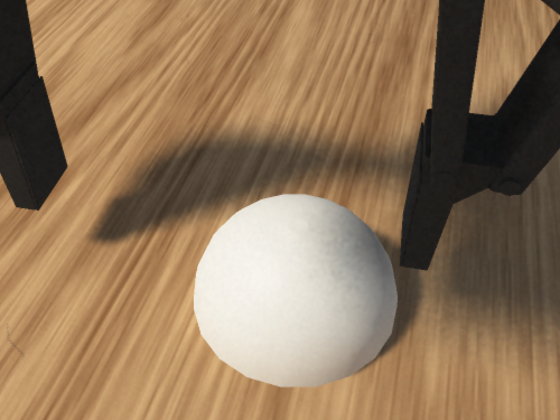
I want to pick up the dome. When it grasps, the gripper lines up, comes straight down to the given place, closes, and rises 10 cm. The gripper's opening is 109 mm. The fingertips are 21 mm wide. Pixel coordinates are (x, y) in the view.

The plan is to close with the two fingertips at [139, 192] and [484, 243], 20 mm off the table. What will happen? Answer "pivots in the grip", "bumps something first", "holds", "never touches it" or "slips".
slips
